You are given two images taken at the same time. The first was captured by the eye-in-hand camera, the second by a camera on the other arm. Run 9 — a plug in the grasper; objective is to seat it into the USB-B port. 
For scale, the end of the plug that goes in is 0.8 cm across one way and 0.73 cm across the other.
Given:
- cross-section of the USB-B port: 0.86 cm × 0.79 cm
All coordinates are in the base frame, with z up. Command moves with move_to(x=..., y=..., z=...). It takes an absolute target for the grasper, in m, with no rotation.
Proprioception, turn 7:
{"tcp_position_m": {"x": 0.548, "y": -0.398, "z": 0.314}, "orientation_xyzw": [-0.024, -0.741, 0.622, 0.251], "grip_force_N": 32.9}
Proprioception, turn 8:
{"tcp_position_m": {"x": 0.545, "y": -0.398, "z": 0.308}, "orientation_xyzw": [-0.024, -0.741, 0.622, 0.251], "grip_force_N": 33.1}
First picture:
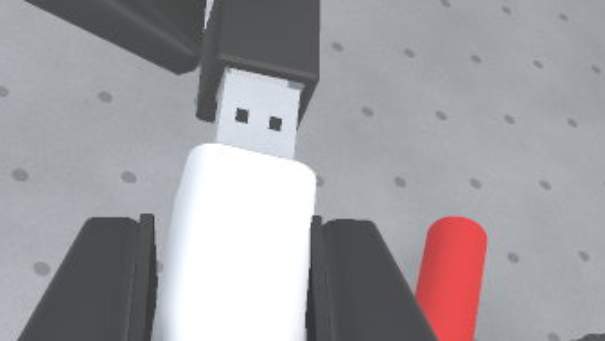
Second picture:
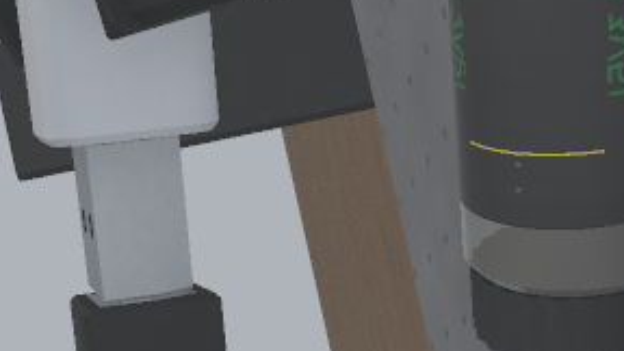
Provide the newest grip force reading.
33.1 N
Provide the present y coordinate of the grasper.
-0.398 m
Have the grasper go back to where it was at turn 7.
move_to(x=0.548, y=-0.398, z=0.314)
